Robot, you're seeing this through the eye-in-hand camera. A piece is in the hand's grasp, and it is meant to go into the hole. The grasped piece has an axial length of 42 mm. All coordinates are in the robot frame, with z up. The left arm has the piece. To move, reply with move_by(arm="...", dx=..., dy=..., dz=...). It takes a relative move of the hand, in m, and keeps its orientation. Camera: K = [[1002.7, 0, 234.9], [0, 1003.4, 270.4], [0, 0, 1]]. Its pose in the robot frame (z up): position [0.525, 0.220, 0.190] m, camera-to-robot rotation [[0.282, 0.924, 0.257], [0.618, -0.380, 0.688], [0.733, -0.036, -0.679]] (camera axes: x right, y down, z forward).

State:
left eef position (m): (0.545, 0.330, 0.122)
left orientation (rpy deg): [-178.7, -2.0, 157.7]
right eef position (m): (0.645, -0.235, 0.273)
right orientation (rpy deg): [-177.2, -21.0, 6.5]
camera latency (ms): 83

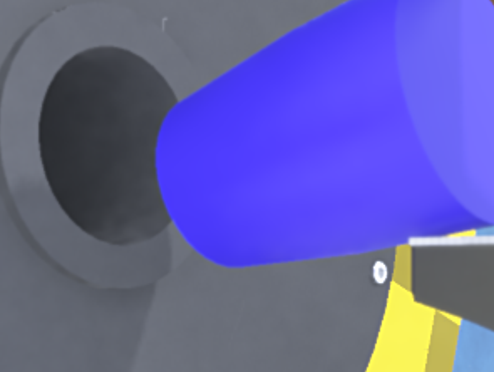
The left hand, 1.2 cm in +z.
move_by(arm="left", dx=0.000, dy=0.000, dz=0.012)

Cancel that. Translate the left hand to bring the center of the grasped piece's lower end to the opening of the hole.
move_by(arm="left", dx=-0.008, dy=-0.001, dz=-0.019)
